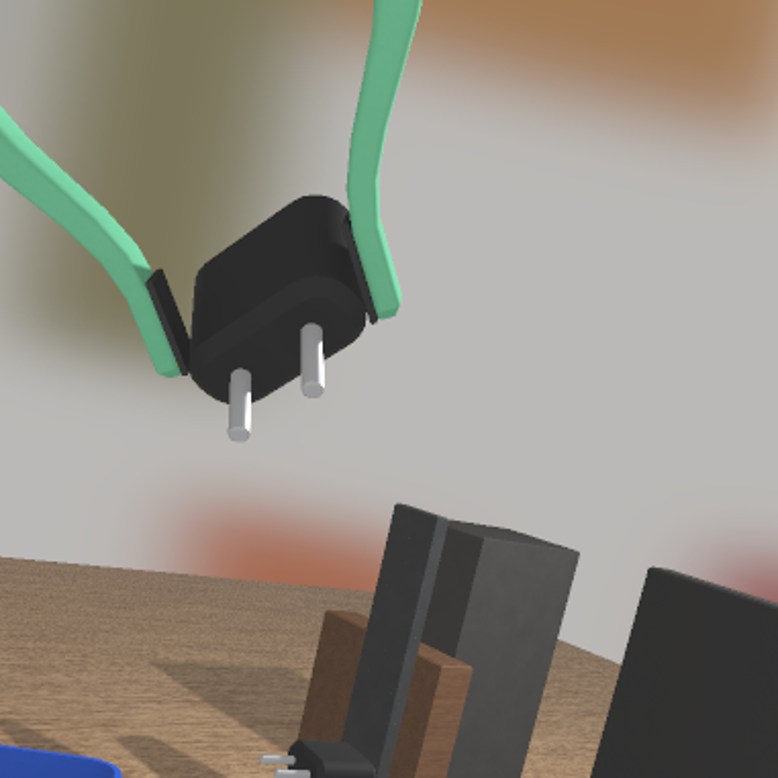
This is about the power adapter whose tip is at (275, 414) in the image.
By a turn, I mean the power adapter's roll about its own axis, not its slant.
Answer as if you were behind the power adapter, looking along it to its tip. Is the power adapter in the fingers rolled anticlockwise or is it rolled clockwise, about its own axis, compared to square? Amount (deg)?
Clockwise, 20°
